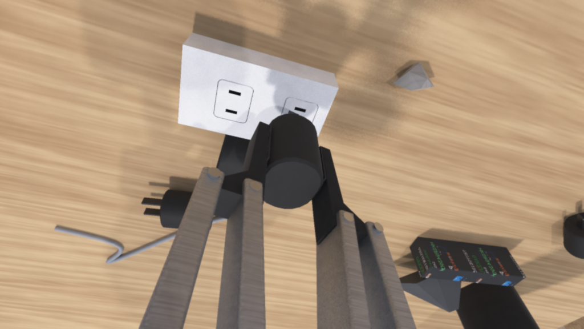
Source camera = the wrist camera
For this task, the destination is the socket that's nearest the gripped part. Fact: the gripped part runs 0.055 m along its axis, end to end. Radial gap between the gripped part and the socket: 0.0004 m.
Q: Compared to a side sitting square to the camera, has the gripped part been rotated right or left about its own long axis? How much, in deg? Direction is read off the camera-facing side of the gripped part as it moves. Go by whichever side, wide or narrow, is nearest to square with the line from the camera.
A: right, 27°

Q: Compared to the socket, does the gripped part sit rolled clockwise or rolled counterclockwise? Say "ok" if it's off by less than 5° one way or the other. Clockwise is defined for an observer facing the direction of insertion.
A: clockwise

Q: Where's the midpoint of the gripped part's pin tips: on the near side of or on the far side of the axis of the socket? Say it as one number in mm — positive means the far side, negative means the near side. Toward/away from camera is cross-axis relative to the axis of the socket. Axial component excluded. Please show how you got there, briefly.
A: Tip at [288, 121], socket at [297, 118]
Gap along the axis ≈ 8.2 mm
Pushed straight in, it lands at [288, 114]
Its miss has a component of 4.4 px to the near side
Scale that way ≈ 1.42 px/mm
Offset = 4.4 / 1.42 = 3.1 mm
Answer: -3.1

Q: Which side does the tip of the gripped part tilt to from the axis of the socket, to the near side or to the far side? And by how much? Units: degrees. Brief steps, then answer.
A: If it were straight, the gripped part would be seen about 32° from end-on
It's seen about 32° from end-on
Its tail end leans 32 - 32 = 0°
Answer: 0°
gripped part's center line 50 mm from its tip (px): [289, 179]
